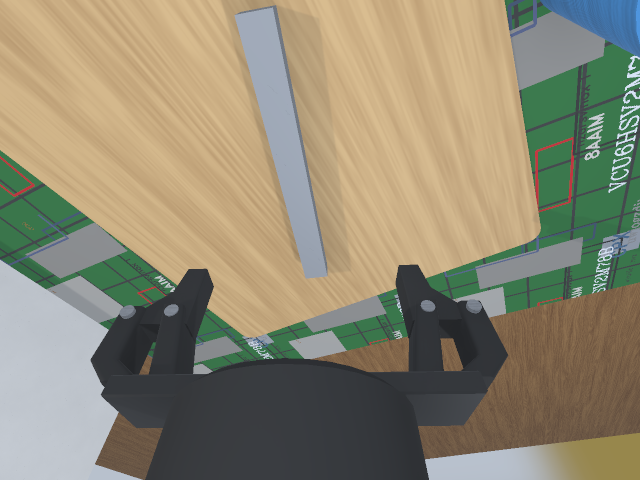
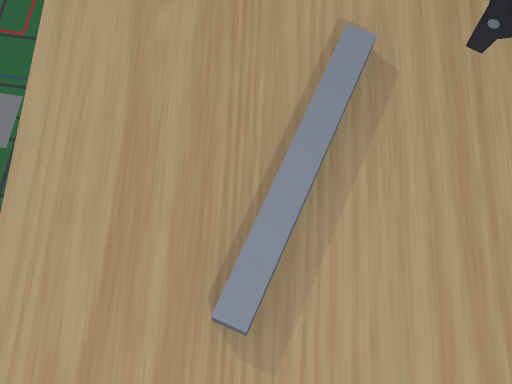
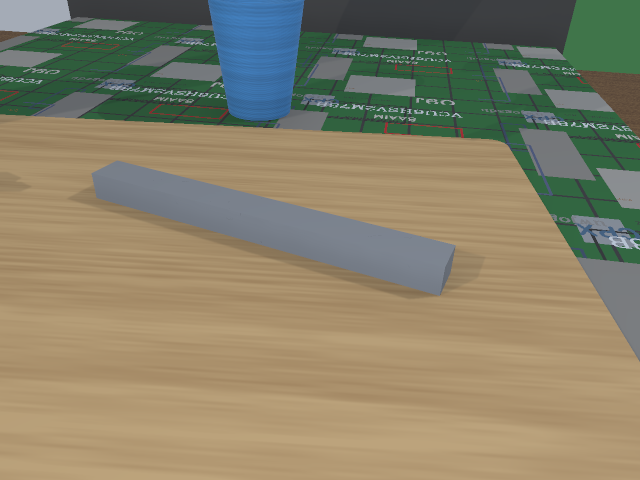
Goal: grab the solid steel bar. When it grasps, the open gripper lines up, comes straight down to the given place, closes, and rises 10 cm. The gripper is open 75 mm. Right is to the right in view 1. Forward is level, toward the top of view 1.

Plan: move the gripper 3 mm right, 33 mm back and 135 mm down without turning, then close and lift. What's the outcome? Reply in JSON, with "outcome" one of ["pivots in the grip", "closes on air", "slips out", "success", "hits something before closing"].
{"outcome": "success"}

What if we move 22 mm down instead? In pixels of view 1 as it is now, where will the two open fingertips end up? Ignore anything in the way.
(223, 242) and (387, 238)

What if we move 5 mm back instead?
(213, 287) and (394, 284)

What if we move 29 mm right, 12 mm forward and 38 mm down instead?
(288, 201) and (448, 197)

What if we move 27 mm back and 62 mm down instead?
(247, 233) and (370, 231)
